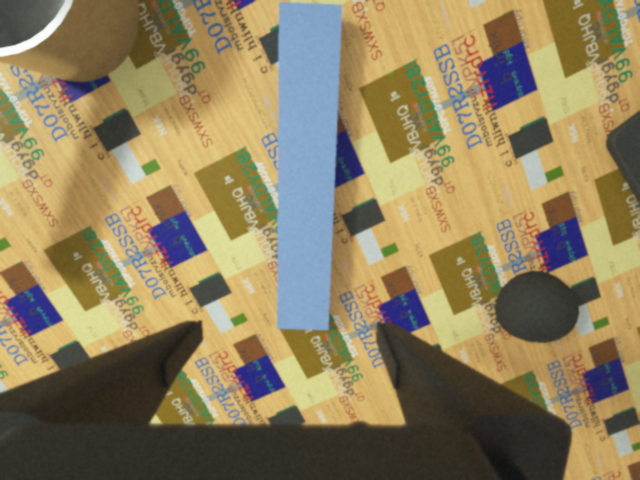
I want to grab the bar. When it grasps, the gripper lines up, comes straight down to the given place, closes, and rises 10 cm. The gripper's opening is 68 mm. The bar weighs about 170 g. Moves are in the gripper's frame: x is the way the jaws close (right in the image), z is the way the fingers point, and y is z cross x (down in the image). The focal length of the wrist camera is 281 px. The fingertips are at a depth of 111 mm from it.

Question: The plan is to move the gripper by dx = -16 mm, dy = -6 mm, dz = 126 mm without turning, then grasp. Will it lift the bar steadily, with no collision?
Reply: No.
